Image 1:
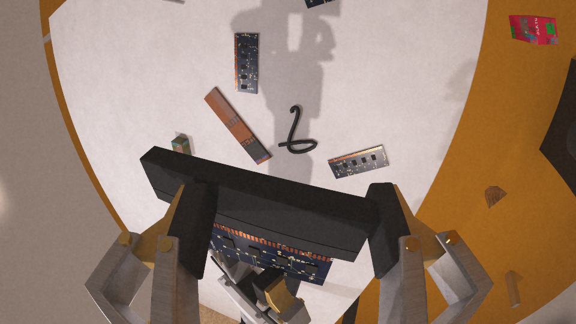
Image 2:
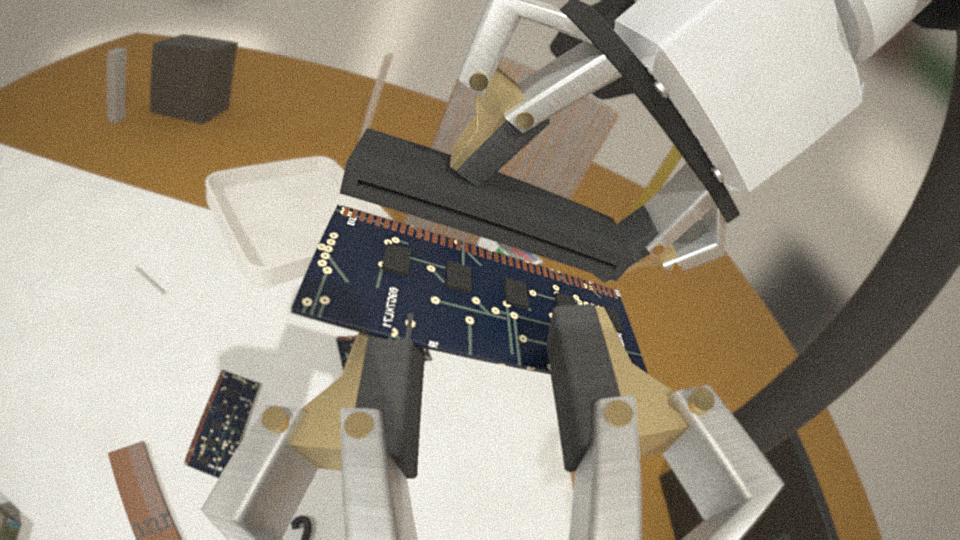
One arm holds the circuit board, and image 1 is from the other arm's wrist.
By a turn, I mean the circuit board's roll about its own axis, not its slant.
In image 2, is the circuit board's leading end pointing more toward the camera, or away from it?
Away
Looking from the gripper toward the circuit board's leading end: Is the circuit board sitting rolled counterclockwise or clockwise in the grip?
Clockwise
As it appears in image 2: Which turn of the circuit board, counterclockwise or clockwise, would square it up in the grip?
Counterclockwise
